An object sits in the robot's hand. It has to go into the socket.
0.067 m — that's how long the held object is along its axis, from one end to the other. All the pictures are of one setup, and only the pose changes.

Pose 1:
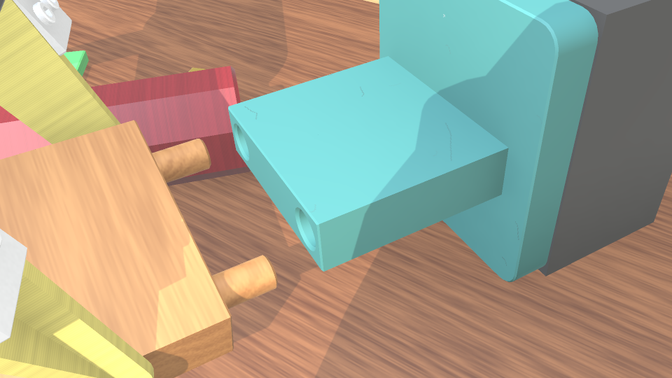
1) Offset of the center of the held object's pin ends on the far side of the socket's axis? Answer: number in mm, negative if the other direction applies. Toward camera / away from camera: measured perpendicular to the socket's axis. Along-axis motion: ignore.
3.2

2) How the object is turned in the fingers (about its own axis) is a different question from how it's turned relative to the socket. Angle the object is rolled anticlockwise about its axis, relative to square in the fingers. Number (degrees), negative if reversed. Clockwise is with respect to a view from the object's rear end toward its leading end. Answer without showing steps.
-14

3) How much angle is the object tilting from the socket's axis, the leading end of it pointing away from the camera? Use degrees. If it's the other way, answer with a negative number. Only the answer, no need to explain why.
2

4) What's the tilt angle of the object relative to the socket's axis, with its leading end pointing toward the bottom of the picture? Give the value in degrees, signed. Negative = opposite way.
0
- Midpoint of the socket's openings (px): (270, 182)
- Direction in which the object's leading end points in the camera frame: [0.87, -0.33, 0.37]
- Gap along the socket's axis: 9.5 mm

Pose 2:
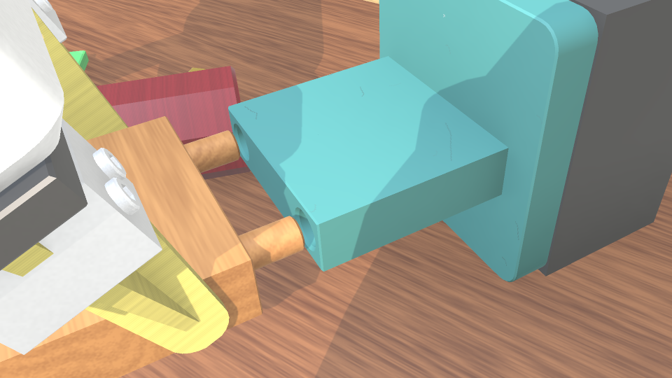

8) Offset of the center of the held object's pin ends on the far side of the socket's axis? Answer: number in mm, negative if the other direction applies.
0.0

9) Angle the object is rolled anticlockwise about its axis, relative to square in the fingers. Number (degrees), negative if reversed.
0

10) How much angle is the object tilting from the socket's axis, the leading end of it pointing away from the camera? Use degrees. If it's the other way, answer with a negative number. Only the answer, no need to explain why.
0

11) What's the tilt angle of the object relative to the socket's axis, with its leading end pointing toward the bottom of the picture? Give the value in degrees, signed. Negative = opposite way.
0
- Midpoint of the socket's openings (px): (270, 182)
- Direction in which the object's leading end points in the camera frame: [0.88, -0.34, 0.34]
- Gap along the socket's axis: 1.8 mm

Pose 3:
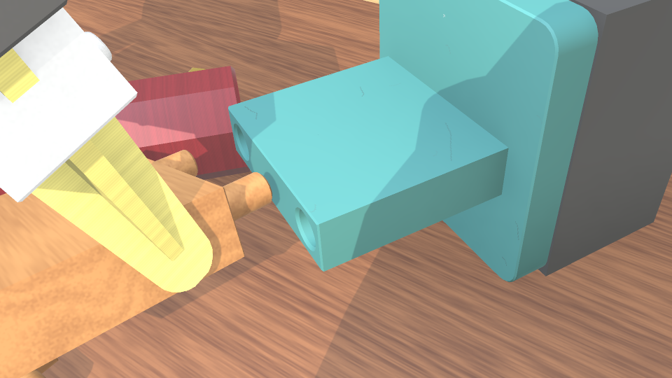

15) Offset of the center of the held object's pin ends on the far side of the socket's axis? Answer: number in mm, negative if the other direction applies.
12.5

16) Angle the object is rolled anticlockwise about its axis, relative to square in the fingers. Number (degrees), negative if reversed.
0

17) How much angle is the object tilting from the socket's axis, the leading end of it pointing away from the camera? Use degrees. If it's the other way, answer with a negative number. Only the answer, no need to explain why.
12

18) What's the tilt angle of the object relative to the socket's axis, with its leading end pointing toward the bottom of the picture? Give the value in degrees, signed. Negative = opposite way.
-5
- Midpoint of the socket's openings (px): (270, 182)
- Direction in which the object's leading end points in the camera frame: [0.76, -0.39, 0.52]
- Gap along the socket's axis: 7.7 mm

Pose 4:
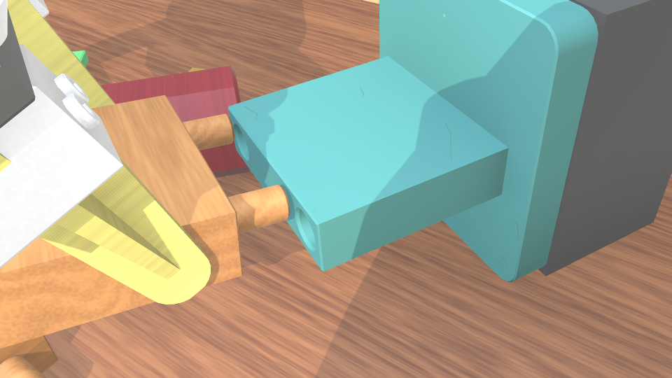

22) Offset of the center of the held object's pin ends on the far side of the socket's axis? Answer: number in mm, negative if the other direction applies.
3.6

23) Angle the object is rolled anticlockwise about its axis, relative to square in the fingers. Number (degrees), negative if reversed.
0

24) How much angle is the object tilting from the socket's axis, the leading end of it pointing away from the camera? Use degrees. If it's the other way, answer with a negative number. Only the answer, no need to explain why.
2

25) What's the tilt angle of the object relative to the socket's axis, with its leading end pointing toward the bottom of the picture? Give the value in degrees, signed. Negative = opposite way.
6
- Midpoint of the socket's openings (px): (270, 182)
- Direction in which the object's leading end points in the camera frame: [0.90, -0.23, 0.37]
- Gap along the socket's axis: 1.1 mm
